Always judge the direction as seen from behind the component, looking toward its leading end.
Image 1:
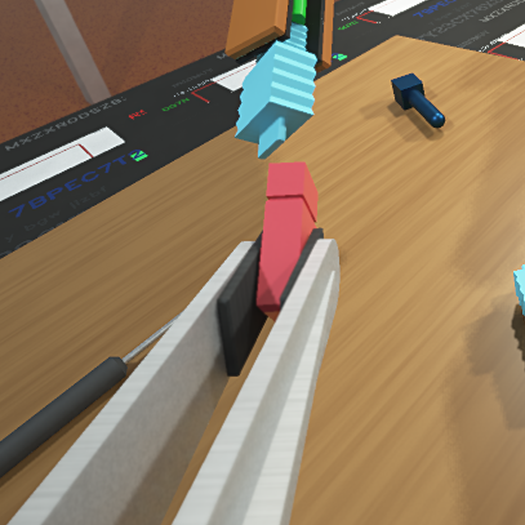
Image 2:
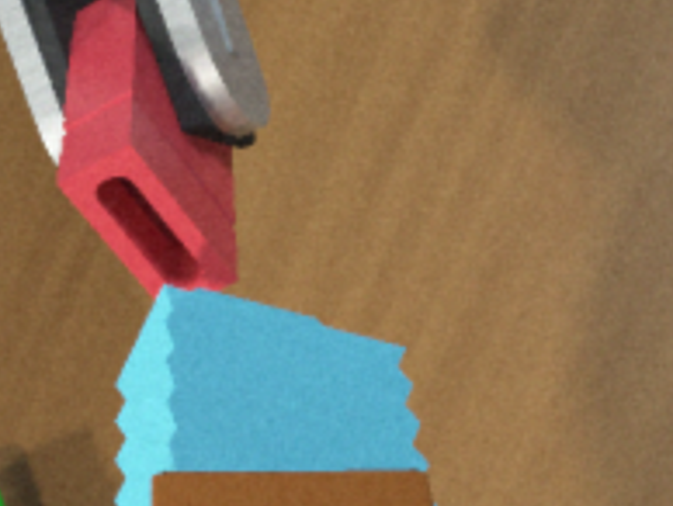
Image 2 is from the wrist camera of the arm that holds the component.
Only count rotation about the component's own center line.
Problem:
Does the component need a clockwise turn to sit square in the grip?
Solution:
No
